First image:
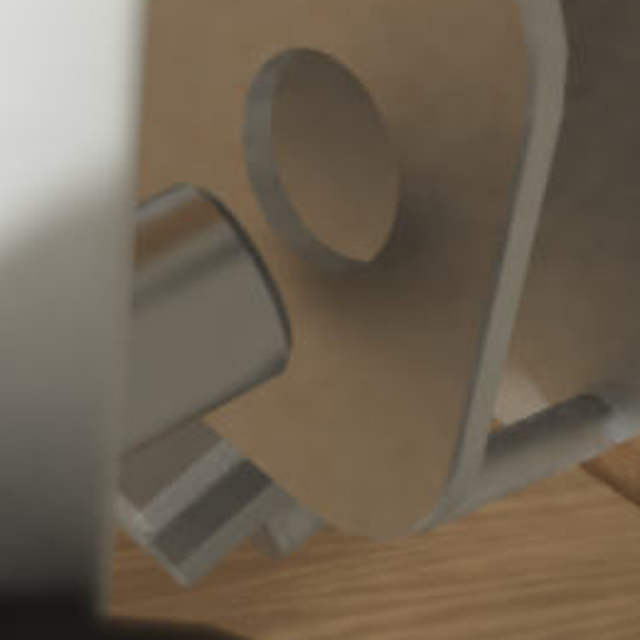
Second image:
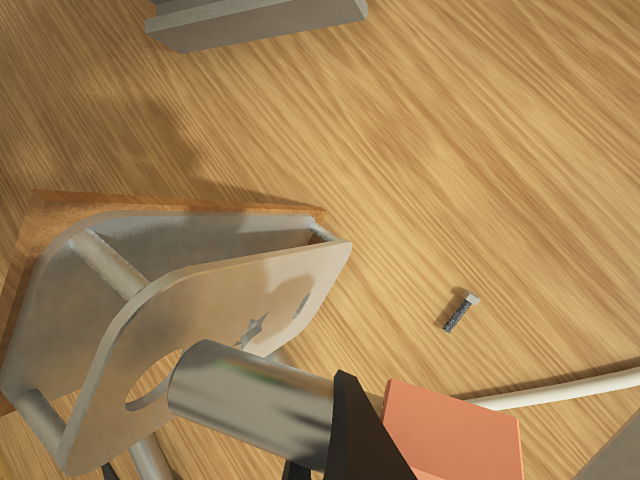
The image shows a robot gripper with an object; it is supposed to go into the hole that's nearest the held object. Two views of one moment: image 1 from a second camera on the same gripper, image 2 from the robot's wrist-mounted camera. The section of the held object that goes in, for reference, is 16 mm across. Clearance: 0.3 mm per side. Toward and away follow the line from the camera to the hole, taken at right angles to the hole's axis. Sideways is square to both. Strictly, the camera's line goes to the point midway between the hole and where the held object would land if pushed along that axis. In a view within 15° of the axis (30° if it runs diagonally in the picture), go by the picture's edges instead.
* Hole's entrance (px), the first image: (315, 161)
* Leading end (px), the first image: (239, 272)
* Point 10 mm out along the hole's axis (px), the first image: (204, 197)
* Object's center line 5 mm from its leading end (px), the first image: (180, 304)
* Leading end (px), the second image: (189, 374)
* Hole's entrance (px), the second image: (159, 379)
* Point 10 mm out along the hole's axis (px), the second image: (188, 409)
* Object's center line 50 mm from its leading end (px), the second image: (420, 458)
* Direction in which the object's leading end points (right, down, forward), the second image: [-0.95, -0.22, 0.24]
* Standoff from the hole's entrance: 6.3 mm
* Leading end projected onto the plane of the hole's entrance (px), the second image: (170, 355)
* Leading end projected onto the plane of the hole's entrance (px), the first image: (306, 248)
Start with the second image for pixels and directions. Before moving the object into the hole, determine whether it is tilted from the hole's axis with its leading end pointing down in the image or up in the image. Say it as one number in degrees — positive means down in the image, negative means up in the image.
18.8
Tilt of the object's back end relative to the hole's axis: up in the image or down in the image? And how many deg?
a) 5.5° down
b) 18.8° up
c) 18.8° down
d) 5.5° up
b
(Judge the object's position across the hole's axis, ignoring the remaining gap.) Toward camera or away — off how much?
5.5 mm toward the camera.
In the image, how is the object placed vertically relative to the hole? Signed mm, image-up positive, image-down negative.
+4.7 mm
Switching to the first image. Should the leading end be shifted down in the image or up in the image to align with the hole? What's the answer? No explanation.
Up
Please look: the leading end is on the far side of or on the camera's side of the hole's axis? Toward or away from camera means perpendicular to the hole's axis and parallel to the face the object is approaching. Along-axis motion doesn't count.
Far side
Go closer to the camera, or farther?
Closer.
